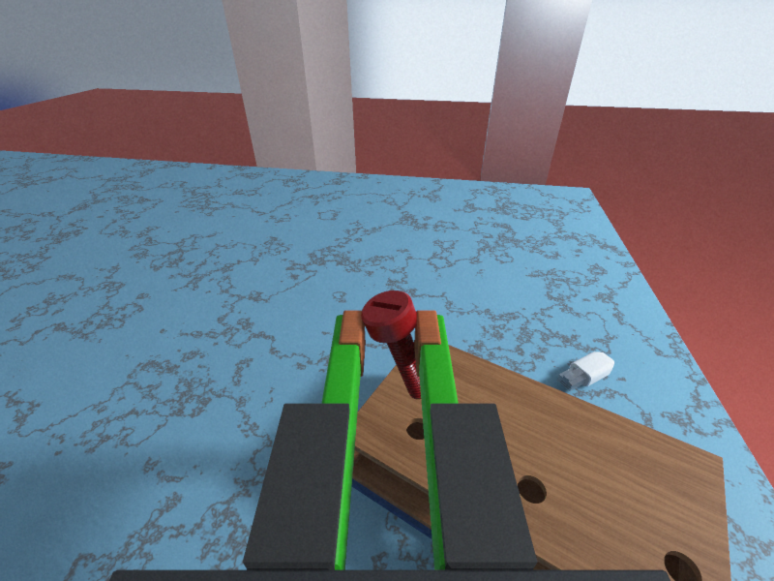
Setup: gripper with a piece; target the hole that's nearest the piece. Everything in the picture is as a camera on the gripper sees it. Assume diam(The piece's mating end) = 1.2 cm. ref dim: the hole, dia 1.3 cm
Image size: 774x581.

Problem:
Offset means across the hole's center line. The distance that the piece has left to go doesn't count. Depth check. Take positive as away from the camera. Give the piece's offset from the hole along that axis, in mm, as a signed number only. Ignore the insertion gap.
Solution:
+7.4
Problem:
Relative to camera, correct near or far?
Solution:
Near
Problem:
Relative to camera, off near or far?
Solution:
Far
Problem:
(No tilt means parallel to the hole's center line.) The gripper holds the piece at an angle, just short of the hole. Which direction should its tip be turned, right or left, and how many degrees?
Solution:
Left, 17 degrees
